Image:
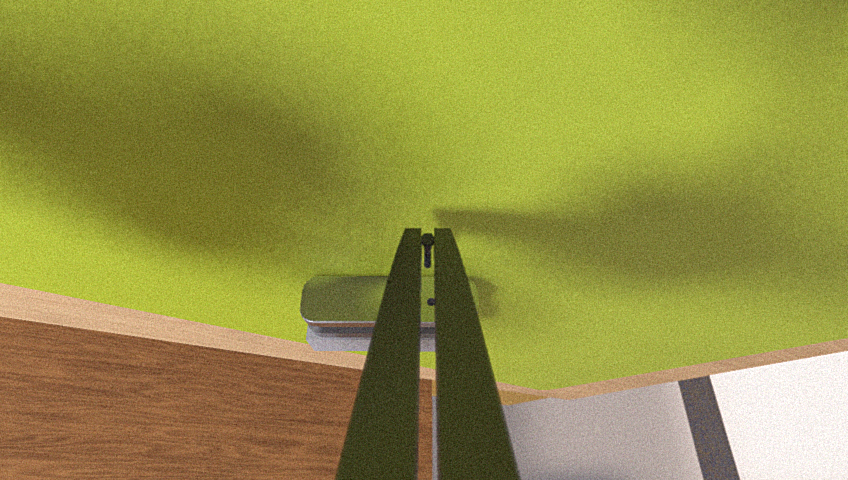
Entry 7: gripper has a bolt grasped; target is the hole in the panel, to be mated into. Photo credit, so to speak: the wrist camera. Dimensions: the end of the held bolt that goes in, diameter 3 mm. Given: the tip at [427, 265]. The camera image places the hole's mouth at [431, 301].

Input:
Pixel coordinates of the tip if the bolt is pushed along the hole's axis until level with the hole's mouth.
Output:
[426, 301]
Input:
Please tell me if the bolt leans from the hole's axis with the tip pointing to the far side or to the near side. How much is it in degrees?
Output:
6° to the far side
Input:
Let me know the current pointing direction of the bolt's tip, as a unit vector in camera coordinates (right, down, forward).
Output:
[0.00, 0.38, 0.93]
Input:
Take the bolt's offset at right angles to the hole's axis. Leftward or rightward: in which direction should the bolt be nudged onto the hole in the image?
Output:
Rightward
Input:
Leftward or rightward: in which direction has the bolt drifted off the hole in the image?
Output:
Leftward
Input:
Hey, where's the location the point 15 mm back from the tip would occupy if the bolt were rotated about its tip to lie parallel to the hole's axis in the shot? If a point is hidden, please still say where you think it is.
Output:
[428, 247]
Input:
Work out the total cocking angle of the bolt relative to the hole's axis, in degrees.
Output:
6
